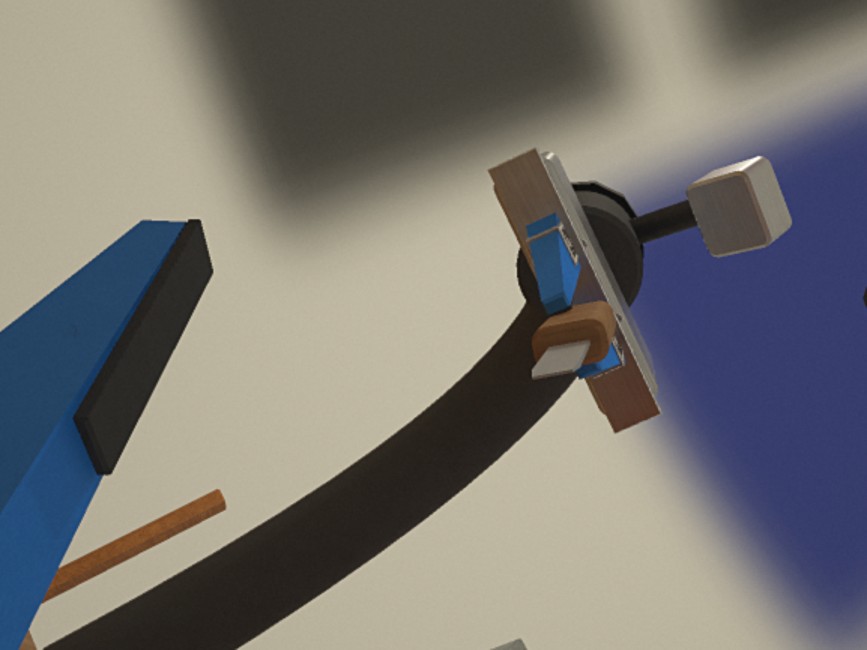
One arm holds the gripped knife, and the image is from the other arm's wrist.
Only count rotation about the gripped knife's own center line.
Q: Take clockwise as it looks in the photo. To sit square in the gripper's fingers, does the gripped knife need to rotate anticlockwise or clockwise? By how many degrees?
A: 13 degrees anticlockwise
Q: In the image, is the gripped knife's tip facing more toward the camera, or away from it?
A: toward
